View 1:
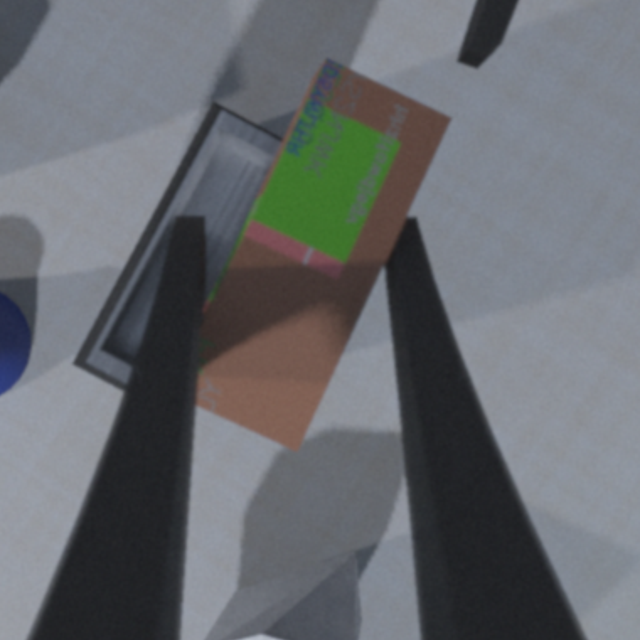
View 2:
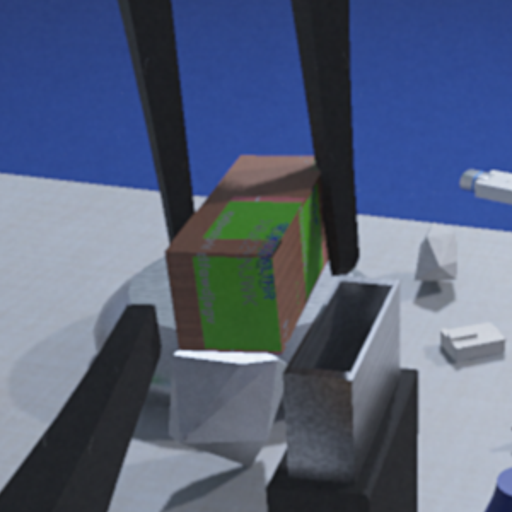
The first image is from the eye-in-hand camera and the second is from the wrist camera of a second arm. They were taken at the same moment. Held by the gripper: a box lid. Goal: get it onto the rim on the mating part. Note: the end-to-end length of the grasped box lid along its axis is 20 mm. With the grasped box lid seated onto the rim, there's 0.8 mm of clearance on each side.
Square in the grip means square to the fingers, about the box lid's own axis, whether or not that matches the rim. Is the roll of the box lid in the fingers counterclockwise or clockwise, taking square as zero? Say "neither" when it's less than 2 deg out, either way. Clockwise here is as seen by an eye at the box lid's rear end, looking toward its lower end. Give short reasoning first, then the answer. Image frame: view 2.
Across its lower end, its midline runs from [218, 292] to [312, 295]
Square in the fingers, that would run from [216, 301] to [312, 286]
So it's rolled about 25° clockwise
Answer: clockwise
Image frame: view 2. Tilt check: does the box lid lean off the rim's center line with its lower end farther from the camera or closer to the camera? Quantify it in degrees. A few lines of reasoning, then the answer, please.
Lower end at [264, 293]
10 mm back along its center line: [259, 246]
If it were straight, that would be at [261, 247]
The difference has a component of 0.2 px farther from the camera
At about 2.08 px/mm, that's 0.2 / 2.08 = 0.1 mm
Its rear end leans asin(0.1 / 10) = 1° that way, so its lower end points closer to the camera
Answer: closer, 1 deg
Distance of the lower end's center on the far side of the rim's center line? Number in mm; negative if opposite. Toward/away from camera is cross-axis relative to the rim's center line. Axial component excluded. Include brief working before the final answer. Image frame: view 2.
Lower end at [264, 293], rim at [345, 323]
Gap along the axis ≈ 8.8 mm
Pushed straight on, it lands at [267, 333]
Its miss has a component of 6.6 px closer to the camera
Scale that way ≈ 2.28 px/mm
Offset = 6.6 / 2.28 = 2.9 mm
Answer: -2.9
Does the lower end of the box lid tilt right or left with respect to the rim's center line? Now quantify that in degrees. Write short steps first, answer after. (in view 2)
Lower end at [264, 293]
10 mm back along its center line: [259, 246]
If it were straight, that would be at [261, 247]
The difference has a component of 2.0 px left
At about 5.24 px/mm, that's 2.0 / 5.24 = 0.4 mm
Its rear end leans asin(0.4 / 10) = 2° that way, so its lower end points right
Answer: right, 2 deg
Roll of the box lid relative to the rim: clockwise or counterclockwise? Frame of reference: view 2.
counterclockwise
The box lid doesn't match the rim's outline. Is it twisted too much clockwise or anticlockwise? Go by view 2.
anticlockwise
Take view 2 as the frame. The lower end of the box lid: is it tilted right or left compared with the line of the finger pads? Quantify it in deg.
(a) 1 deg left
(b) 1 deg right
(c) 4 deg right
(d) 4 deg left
c
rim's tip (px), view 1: [192, 256]
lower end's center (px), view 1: [298, 256]
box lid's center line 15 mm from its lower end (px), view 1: [308, 255]
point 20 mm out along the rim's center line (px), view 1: [189, 251]
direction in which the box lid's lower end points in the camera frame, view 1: [-0.07, 0.00, 1.00]
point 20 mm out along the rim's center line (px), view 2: [342, 232]
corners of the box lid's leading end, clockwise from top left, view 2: [250, 242], [336, 244], [282, 355], [179, 352]
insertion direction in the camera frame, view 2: [-0.01, 0.87, 0.49]
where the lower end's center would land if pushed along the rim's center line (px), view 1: [295, 258]
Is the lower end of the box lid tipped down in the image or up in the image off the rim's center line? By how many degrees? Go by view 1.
up, 1 deg
